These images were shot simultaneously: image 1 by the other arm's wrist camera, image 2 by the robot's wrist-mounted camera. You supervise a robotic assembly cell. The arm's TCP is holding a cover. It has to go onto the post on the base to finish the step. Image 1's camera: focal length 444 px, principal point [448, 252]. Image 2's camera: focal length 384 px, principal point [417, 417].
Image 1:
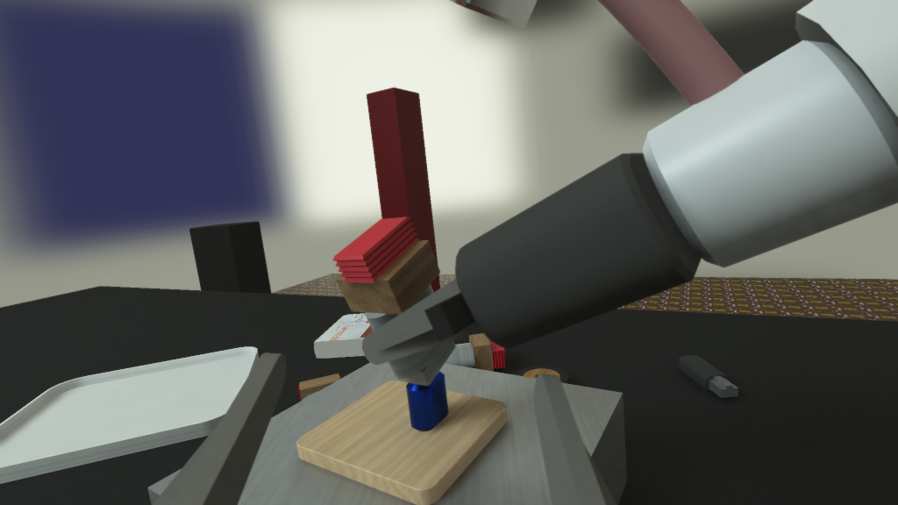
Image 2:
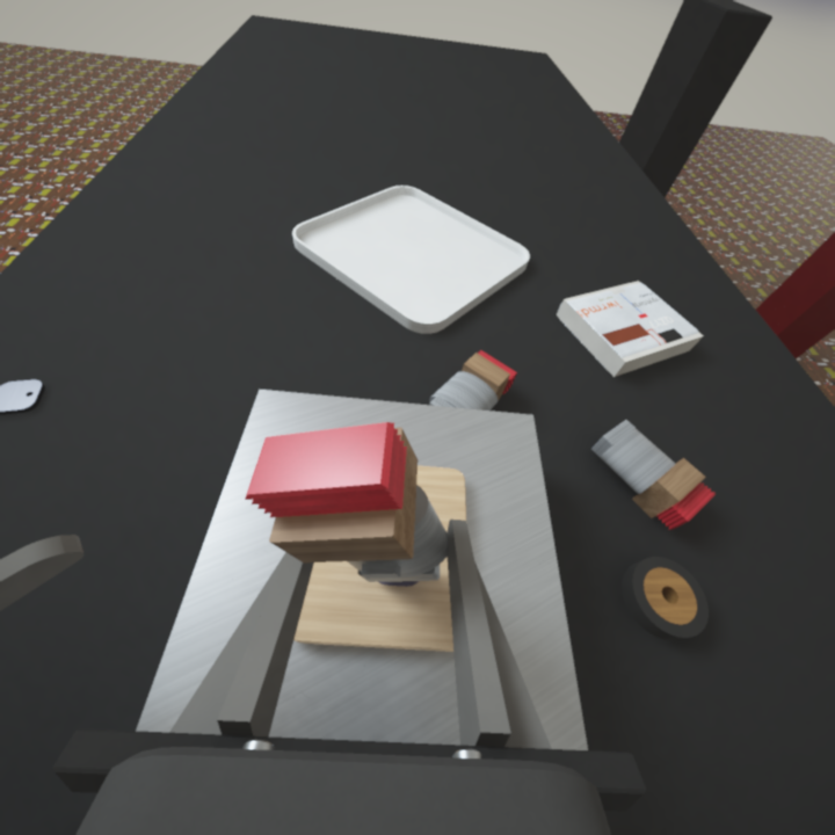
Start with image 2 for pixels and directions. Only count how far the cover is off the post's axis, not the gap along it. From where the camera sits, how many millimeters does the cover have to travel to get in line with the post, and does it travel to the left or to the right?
1.2 mm, to the left

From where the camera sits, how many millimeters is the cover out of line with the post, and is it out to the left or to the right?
1.2 mm, to the right

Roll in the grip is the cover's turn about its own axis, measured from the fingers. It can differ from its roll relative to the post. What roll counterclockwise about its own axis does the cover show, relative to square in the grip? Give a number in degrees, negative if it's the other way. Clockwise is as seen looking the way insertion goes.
0

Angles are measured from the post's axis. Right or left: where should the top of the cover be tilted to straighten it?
right

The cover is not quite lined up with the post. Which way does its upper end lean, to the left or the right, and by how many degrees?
To the left, 20°

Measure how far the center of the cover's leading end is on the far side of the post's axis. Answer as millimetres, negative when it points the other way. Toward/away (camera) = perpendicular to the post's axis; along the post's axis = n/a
-1.4

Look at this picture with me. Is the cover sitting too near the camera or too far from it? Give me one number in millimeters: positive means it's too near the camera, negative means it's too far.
+1.4 mm

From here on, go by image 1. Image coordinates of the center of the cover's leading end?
[427, 363]

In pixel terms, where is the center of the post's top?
[425, 376]

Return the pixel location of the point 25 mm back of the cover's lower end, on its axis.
[409, 320]

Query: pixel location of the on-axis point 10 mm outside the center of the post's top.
[422, 356]

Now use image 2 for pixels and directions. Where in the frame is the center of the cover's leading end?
[404, 554]

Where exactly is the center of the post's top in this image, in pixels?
[400, 554]

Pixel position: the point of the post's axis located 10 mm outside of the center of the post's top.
[402, 546]

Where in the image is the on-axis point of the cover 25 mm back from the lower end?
[381, 528]

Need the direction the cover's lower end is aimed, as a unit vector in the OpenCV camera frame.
[0.25, 0.59, 0.77]

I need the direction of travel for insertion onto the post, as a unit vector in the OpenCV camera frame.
[-0.10, 0.57, 0.81]

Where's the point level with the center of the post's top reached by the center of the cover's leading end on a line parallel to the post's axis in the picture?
[402, 559]

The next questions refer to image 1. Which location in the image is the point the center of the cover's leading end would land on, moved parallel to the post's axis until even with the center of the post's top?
[429, 376]
